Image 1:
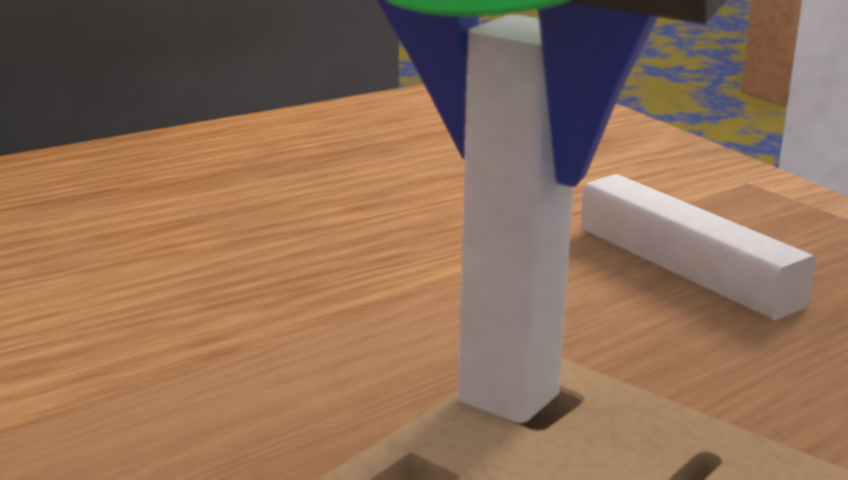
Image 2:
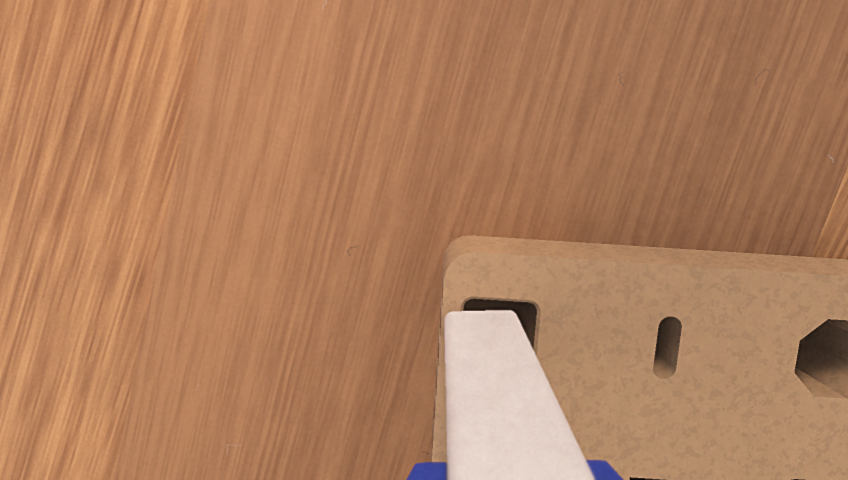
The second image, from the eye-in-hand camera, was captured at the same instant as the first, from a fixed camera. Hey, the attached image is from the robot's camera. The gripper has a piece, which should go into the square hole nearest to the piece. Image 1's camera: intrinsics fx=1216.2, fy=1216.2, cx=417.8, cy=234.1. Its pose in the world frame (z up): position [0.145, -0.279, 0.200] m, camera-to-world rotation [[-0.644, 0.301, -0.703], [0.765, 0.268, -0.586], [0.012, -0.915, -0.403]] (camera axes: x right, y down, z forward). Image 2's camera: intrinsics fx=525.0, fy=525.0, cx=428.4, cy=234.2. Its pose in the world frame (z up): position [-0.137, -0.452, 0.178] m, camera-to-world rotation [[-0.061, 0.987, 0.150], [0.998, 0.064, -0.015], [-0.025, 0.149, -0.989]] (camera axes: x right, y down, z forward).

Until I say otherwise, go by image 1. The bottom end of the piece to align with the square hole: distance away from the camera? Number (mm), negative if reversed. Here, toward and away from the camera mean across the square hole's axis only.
0
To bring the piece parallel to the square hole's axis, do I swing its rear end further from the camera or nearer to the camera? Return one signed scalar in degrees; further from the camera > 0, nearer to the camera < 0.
0
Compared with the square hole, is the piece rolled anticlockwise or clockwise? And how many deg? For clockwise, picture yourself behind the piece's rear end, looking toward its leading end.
Anticlockwise, 5°
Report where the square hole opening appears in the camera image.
[529, 399]
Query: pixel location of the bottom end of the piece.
[508, 394]
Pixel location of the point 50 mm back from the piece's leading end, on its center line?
[517, 219]
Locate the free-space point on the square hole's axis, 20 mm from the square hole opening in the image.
[533, 332]
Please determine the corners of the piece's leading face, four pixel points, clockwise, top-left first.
[453, 398], [495, 366], [563, 389], [522, 424]
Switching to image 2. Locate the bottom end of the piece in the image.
[481, 346]
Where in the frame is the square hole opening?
[498, 336]
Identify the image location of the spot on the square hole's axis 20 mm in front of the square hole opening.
[506, 363]
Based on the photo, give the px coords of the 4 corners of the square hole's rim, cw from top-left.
[464, 298], [538, 303], [531, 374], [459, 369]
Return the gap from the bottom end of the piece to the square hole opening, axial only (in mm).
1 mm
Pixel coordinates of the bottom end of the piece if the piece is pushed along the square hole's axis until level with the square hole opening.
[481, 344]
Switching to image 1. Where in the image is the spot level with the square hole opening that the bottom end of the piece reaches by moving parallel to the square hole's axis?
[508, 397]
